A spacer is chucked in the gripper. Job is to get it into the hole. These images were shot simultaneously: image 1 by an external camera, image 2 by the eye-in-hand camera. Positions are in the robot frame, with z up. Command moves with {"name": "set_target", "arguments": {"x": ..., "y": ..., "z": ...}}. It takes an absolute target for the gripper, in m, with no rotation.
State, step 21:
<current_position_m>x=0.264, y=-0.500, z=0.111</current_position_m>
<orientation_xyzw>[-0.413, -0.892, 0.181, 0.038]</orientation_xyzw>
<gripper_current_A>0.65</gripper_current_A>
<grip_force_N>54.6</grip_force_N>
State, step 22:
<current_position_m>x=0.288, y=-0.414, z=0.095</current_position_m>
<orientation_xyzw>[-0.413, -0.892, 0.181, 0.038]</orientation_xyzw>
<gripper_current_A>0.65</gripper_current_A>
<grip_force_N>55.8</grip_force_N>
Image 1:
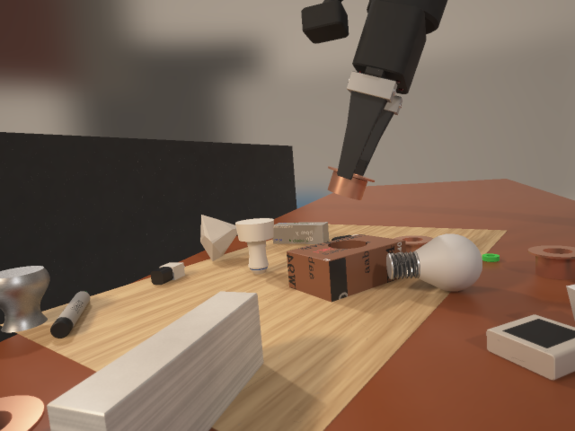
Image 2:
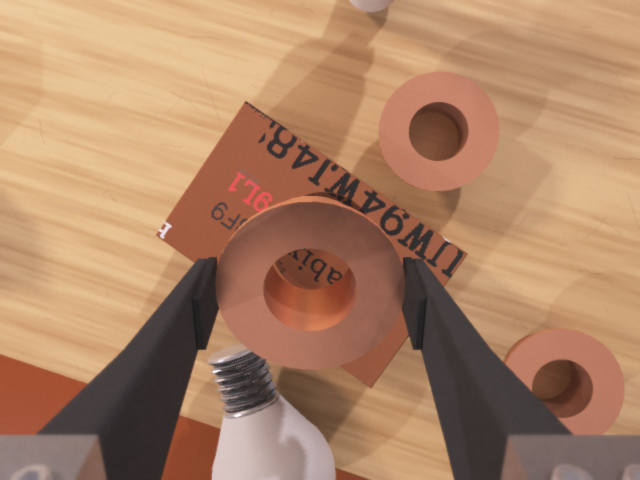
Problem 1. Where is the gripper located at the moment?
x=0.288, y=-0.414, z=0.095
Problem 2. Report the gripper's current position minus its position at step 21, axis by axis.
x=0.024, y=0.086, z=-0.016
